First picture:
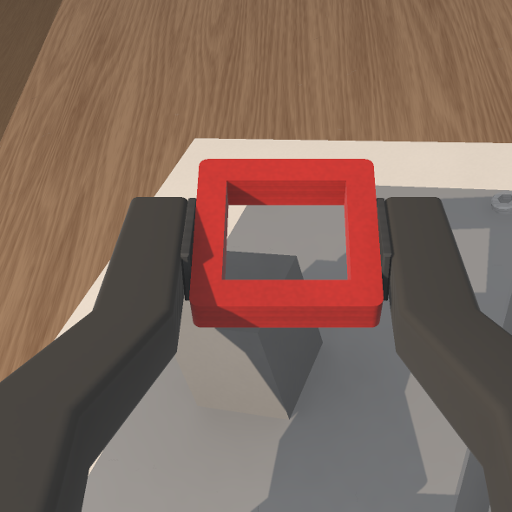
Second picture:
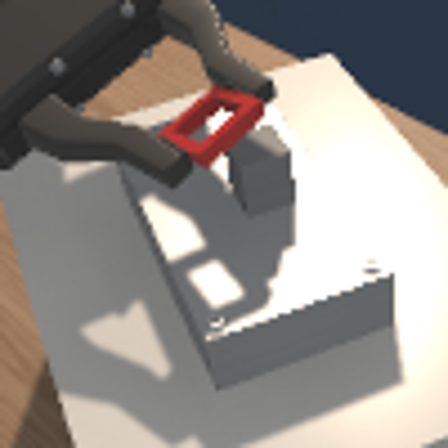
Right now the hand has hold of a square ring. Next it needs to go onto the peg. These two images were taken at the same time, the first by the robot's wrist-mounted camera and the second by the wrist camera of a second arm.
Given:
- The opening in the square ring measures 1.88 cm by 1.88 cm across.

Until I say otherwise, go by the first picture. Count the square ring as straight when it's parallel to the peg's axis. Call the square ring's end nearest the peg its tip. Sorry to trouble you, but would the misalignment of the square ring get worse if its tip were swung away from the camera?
Yes
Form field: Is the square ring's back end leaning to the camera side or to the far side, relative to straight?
The back end leans 17° to the camera side.
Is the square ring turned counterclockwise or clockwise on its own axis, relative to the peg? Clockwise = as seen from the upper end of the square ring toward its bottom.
Counterclockwise
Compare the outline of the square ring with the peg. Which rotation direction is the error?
Counterclockwise
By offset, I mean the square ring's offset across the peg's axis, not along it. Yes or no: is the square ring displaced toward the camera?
Yes
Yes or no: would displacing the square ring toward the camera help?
No
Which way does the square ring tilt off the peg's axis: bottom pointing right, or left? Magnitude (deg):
Left, 9 degrees
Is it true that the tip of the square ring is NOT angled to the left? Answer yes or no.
no
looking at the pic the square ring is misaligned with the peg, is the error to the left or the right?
to the right
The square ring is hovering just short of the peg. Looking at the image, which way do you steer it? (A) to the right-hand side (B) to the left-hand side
B
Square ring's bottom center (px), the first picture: (286, 252)
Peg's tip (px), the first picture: (228, 288)
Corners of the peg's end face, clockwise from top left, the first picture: (203, 249), (296, 255), (257, 333), (159, 322)
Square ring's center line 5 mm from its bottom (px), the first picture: (286, 233)
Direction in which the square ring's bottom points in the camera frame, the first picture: [0.00, 0.58, 0.81]
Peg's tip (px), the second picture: (256, 144)
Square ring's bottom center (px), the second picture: (215, 132)
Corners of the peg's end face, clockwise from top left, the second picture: (222, 138), (272, 122), (291, 150), (239, 167)
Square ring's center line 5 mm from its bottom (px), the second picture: (208, 121)
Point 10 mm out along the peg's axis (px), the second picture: (252, 120)
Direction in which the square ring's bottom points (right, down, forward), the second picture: [0.33, 0.70, 0.63]
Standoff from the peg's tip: 9.6 mm
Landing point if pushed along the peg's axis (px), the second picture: (219, 156)
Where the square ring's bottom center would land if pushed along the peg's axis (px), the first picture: (299, 295)
